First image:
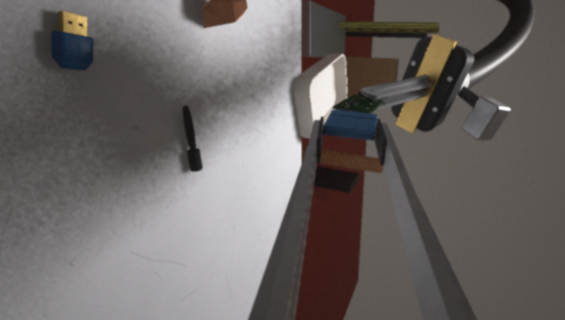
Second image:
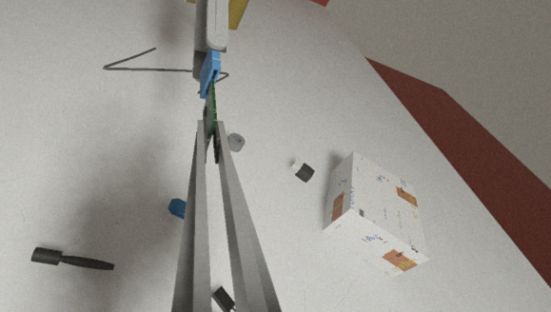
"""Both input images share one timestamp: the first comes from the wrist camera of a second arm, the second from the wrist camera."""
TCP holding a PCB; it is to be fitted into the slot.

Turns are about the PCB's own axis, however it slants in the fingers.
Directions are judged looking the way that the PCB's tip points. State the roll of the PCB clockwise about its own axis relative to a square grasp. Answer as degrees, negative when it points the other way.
+11

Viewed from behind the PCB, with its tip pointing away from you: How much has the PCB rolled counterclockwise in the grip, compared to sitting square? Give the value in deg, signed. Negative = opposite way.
-11

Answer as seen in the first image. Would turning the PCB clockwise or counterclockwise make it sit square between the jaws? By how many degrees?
clockwise, 11 deg

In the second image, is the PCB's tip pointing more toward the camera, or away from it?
away
